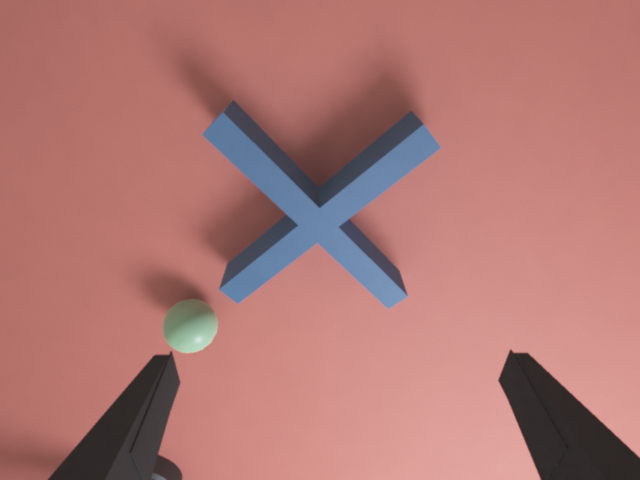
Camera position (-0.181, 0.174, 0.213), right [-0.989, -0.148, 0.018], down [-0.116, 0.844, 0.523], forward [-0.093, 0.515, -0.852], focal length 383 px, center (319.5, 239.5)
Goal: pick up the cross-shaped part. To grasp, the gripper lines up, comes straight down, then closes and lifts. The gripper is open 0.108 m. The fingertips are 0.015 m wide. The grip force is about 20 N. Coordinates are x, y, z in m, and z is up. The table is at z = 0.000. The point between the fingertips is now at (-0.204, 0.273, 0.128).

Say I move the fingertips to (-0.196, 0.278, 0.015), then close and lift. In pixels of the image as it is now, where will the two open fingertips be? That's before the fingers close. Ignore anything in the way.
(220, 216) and (405, 216)

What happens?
It's held firmly, and lifts cleanly.
